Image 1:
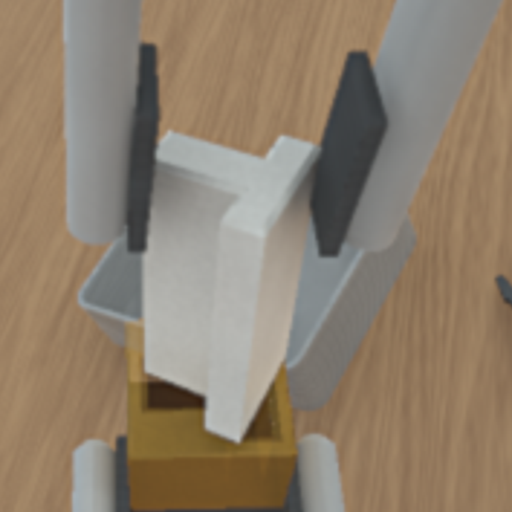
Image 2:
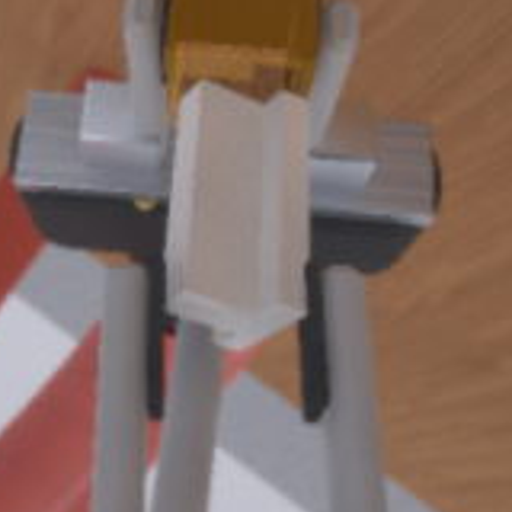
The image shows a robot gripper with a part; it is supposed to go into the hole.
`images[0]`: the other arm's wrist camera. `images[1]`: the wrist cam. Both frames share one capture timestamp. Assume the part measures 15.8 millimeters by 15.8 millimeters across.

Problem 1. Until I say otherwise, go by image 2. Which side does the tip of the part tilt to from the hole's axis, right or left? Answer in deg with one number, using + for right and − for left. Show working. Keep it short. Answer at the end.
Tip at [235, 104]
30 mm back along its center line: [225, 280]
If it were straight, that would be at [222, 289]
The difference has a component of 2.2 px right
At about 7.32 px/mm, that's 2.2 / 7.32 = 0.3 mm
Its rear end leans asin(0.3 / 30) = 1° that way, so its tip points left
Answer: -1

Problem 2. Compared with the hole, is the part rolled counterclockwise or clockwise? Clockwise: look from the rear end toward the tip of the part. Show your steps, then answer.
Across its tip, its midline runs from [195, 87] to [274, 121]
Matched to the hole, that would run from [188, 101] to [282, 108]
So it's rolled about 29° clockwise
Answer: clockwise

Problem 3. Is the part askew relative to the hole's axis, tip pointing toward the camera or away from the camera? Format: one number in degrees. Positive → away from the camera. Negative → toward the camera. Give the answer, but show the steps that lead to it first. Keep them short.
Tip at [235, 104]
30 mm back along its center line: [225, 280]
If it were straight, that would be at [222, 289]
The difference has a component of 8.3 px toward the camera
At about 2.55 px/mm, that's 8.3 / 2.55 = 3.3 mm
Its rear end leans asin(3.3 / 30) = 6° that way, so its tip points away from the camera
Answer: 6

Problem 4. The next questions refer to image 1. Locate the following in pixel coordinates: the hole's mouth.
[207, 382]

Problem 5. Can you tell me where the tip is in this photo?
[207, 378]

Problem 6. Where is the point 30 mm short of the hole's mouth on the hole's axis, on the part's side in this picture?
[219, 235]

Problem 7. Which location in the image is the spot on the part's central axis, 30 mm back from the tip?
[220, 207]

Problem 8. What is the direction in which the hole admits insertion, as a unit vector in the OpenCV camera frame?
[0.02, 0.58, 0.81]

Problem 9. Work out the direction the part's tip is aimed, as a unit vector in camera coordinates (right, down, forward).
[0.02, 0.67, 0.74]

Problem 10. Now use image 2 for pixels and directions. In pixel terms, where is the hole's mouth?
[236, 97]

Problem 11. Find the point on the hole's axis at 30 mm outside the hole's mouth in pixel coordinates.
[223, 280]

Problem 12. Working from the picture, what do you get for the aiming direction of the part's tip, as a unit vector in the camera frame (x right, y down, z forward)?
[0.09, -0.81, 0.58]

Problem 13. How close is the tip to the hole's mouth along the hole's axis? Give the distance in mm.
1.3 mm

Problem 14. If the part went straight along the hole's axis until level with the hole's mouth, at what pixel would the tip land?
[236, 97]

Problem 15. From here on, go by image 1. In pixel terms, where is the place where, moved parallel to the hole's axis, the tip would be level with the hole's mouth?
[207, 383]
